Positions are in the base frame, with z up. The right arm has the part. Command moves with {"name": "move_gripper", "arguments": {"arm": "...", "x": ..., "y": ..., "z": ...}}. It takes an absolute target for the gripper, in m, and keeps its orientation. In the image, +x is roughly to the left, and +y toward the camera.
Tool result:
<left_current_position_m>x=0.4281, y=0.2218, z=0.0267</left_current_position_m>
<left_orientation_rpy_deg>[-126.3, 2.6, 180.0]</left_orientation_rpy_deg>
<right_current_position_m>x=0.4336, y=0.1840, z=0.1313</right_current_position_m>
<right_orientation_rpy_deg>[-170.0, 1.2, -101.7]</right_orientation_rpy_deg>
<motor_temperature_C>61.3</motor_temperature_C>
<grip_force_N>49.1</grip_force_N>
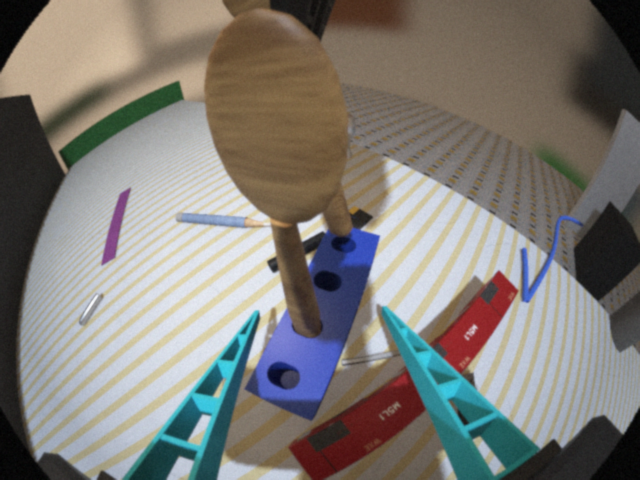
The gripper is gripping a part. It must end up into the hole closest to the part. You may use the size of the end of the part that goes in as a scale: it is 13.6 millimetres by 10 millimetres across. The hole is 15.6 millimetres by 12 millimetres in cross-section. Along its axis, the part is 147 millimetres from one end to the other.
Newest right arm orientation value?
[-170.0, 1.2, -101.7]
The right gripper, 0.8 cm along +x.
{"name": "move_gripper", "arguments": {"arm": "right", "x": 0.4416, "y": 0.1840, "z": 0.1313}}
